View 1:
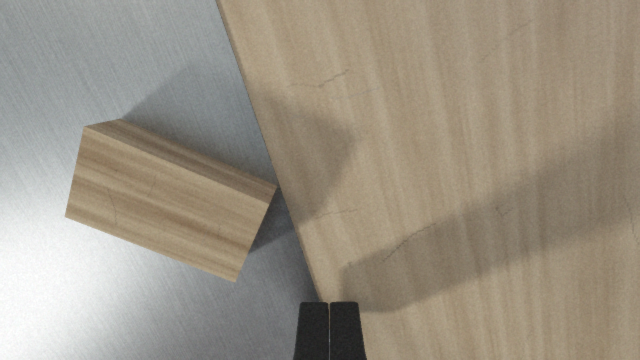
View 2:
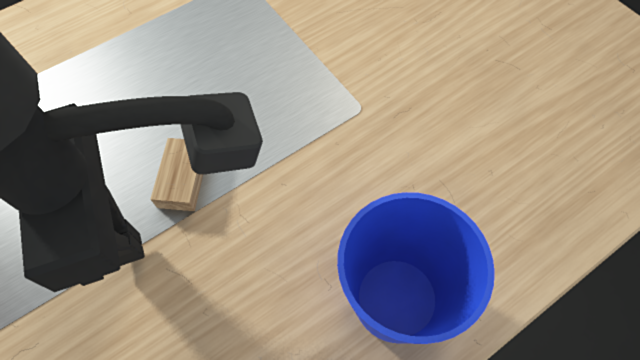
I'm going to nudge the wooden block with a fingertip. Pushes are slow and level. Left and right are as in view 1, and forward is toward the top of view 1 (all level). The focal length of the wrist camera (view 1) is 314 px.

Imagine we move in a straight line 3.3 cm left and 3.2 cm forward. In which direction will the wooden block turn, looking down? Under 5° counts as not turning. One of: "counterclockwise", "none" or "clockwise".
none

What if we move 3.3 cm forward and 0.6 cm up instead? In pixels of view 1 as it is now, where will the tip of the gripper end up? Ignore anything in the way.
(330, 255)

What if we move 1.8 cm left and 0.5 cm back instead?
(281, 334)

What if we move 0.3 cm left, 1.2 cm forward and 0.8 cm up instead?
(320, 312)
